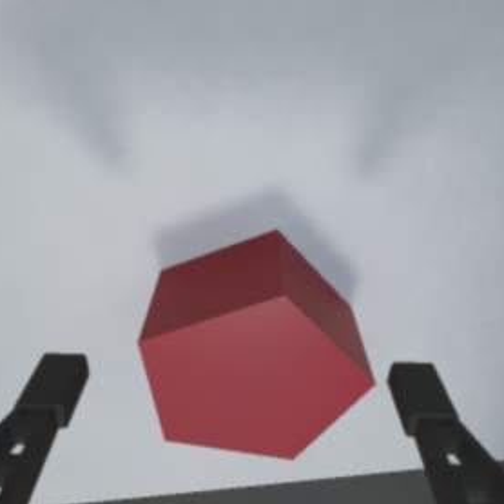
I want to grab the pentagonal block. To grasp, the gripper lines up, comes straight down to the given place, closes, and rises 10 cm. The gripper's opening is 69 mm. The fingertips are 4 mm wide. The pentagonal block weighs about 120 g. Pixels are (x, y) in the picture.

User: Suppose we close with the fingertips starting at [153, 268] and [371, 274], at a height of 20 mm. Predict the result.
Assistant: It slips out as the fingers close.
